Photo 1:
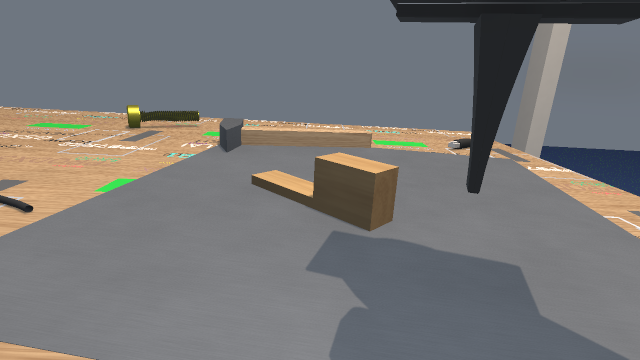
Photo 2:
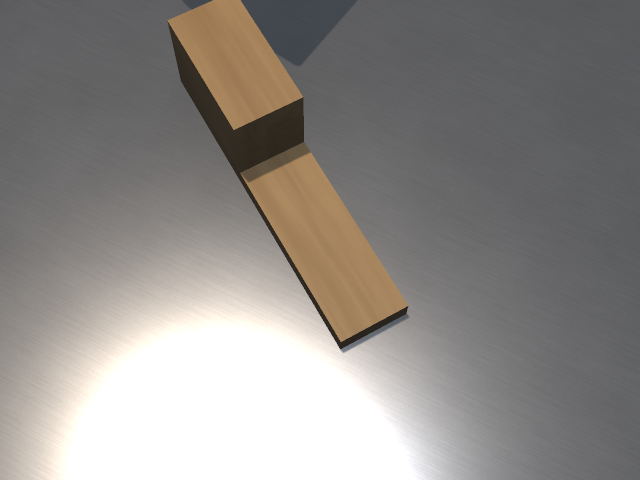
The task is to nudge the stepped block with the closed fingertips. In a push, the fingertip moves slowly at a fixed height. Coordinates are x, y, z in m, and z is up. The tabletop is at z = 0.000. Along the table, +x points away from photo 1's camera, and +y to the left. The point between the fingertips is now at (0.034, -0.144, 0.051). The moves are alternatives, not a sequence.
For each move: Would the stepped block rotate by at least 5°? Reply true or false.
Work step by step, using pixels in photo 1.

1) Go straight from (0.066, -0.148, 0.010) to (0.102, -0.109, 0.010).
Center of mass: (337, 188)
Path: (445, 234) to (376, 210)
The line of the push goes through the center of mass.
That leaves almost no lever to turn it.
Answer: false

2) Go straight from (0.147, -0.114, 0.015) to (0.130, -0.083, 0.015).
Center of mass: (337, 188)
Path: (374, 185) to (339, 190)
Looking along the push, its line passes 0.001 m right of the center of mass.
That leaves almost no lever to turn it.
Answer: false

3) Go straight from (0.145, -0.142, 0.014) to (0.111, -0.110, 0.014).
Center of mass: (337, 188)
Path: (407, 189) to (376, 201)
Looking along the push, its line passes 0.034 m left of the center of mass.
Pushing on the left turns it clockwise.
Answer: true
